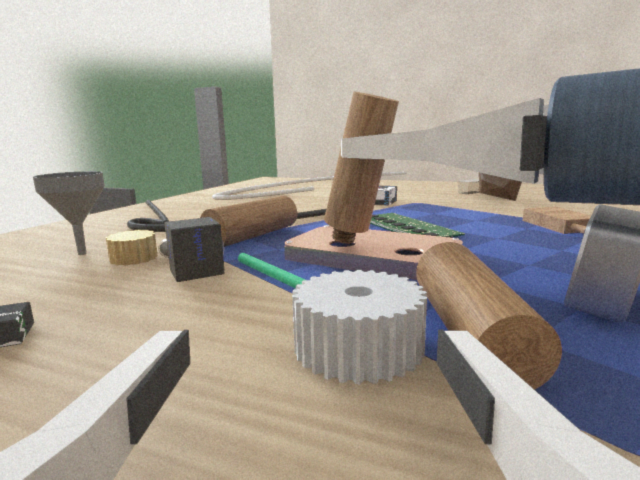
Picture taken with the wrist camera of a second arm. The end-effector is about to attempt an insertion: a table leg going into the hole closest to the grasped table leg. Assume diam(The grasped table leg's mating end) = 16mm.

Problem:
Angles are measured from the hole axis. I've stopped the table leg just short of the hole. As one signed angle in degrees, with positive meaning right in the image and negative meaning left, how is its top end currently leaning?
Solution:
13°
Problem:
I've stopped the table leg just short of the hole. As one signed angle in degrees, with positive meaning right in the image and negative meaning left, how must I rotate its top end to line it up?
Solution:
-13°
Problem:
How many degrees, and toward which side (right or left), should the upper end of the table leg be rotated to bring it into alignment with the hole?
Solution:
13° to the left
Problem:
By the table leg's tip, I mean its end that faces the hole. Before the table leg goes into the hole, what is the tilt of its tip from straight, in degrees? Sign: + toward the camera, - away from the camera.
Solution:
-7°
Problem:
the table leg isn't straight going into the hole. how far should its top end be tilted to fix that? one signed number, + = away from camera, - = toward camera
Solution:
+7°
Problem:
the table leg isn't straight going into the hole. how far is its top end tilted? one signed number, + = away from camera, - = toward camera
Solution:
-7°
